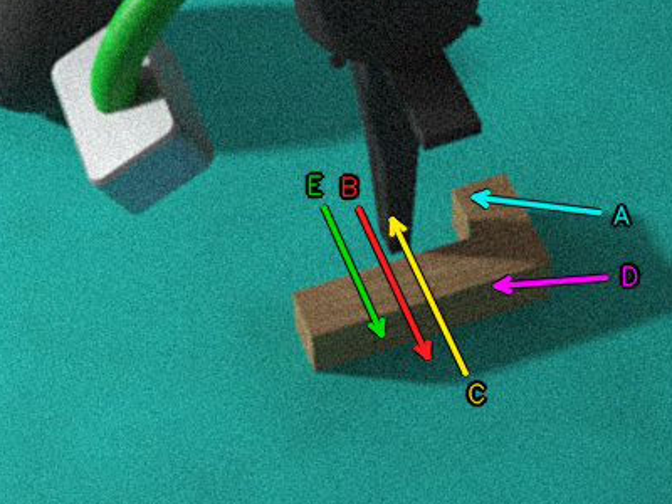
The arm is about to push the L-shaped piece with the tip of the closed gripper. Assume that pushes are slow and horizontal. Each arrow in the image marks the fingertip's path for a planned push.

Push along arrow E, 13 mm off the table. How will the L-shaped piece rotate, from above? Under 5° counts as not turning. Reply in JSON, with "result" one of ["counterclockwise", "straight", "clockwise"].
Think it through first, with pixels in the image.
The push goes from [324, 207] to [381, 334].
In the image, it goes mostly down.
The center of mass is at [436, 280].
The push's line passes left of the center of mass.
Pushing down, left of the center of mass, turns it counterclockwise.
Answer: {"result": "counterclockwise"}
